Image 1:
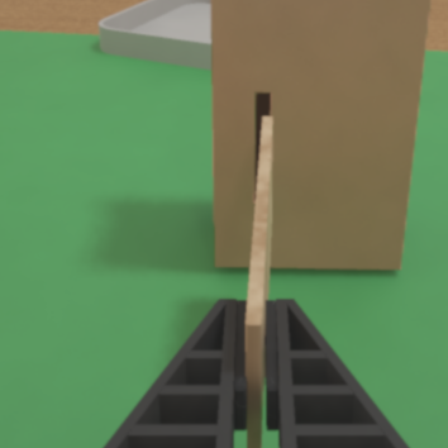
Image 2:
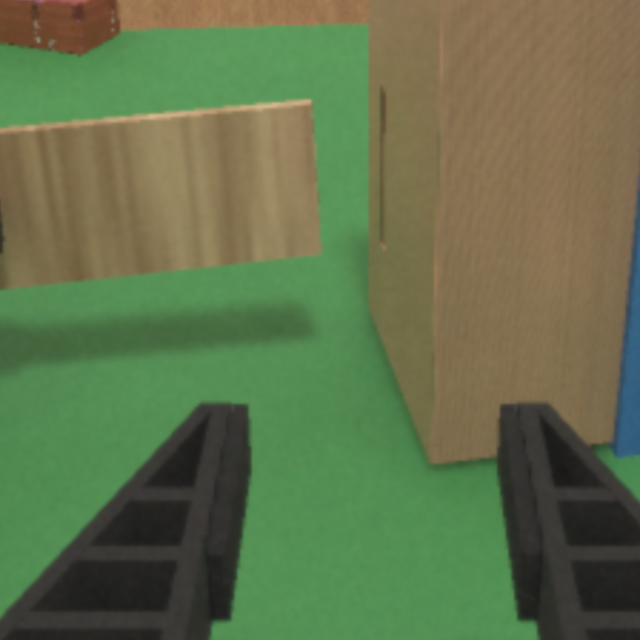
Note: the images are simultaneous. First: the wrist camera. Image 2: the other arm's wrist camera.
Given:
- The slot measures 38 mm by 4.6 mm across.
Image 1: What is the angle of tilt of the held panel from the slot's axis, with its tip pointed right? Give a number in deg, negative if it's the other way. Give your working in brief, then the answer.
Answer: Tip at (267, 171)
50 mm back along its center line: (261, 269)
If it were straight, that would be at (268, 263)
The difference has a component of 6.8 px left
At about 4.14 px/mm, that's 6.8 / 4.14 = 1.6 mm
Its rear end leans asin(1.6 / 50) = 2° that way, so its tip points right
Answer: 2
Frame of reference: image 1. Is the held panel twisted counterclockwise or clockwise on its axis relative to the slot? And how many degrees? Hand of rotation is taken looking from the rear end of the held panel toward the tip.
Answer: Counterclockwise, 1°
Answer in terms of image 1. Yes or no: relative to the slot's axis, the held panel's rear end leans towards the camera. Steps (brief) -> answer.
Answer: If it were straight, the held panel would be seen about 26° from end-on
It's seen about 28° from end-on
Its rear end leans 28 - 26 = 2° away from the camera, so its tip points towards the camera
Answer: No
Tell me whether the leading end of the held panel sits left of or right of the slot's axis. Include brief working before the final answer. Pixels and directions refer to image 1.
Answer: Tip at (267, 171), slot at (262, 149)
Gap along the axis ≈ 15.0 mm
Pushed straight in, it lands at (267, 150)
Its miss has a component of 4.9 px right
Scale that way ≈ 3.15 px/mm
Offset = 4.9 / 3.15 = 1.6 mm
Answer: Right
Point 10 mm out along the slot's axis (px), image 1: (262, 163)
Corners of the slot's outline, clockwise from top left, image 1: (255, 93), (270, 93), (268, 202), (254, 202)
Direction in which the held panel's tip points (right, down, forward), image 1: [0.04, -0.47, 0.88]
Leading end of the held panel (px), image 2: (316, 178)
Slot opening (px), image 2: (382, 169)
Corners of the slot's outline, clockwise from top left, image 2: (380, 86), (384, 93), (383, 249), (379, 240)
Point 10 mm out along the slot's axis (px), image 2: (337, 173)
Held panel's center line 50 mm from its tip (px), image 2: (84, 202)
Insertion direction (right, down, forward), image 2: [0.98, -0.08, 0.18]
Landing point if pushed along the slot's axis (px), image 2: (383, 173)
